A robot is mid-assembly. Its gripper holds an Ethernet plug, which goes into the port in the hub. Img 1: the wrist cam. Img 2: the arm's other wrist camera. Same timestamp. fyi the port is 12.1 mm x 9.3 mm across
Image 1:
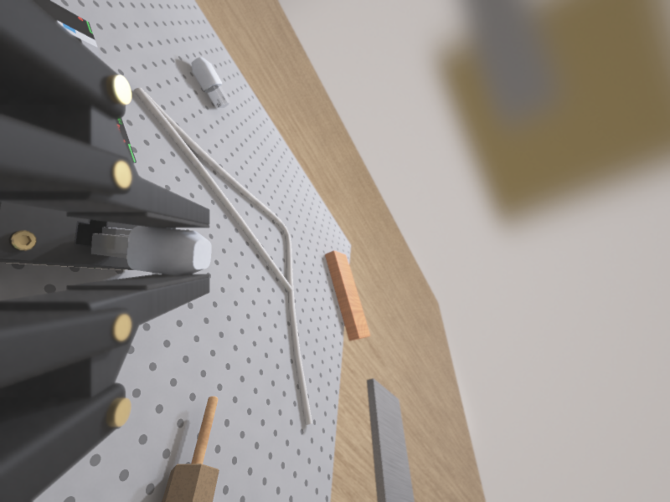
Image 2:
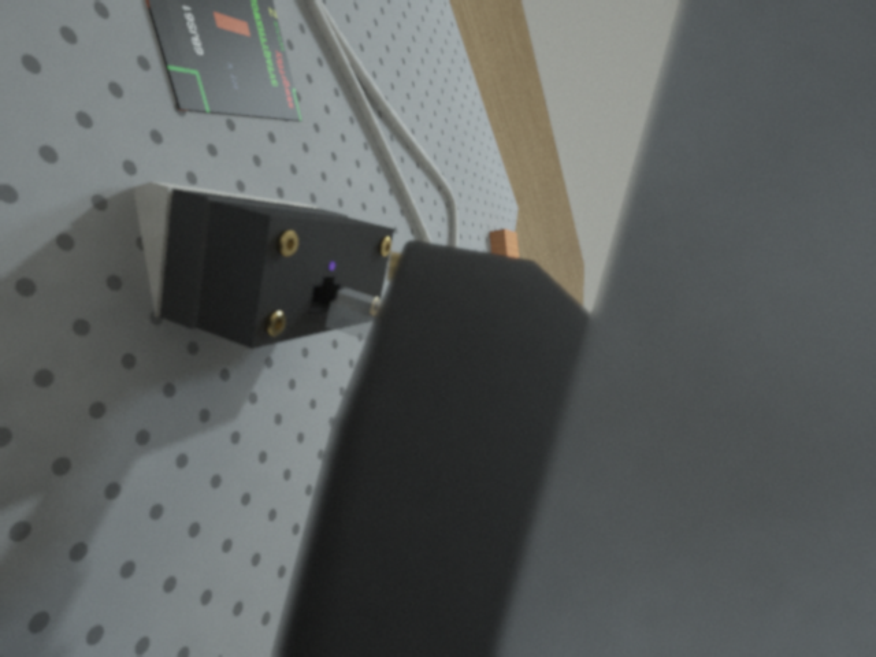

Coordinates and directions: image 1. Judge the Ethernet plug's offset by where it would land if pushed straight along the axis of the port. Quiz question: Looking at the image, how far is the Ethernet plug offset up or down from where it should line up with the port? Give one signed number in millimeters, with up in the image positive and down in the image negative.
-3 mm

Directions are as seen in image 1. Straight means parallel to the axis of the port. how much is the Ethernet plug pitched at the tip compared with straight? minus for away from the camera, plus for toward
+10°

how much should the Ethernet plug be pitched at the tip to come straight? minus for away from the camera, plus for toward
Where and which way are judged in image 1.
-10°

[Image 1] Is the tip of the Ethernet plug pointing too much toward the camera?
Yes

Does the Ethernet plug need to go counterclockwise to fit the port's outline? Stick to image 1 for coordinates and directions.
No

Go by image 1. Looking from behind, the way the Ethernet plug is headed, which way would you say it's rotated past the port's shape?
Counterclockwise.

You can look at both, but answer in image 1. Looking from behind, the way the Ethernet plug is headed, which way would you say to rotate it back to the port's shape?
Clockwise.

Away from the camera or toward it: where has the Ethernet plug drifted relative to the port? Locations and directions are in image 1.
Away from it

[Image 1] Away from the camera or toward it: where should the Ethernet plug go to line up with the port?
Toward it

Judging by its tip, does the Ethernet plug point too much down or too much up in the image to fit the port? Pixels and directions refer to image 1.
up

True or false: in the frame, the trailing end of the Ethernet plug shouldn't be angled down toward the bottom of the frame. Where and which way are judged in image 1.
True

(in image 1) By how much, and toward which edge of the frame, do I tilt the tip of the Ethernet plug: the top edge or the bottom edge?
6° toward the bottom edge
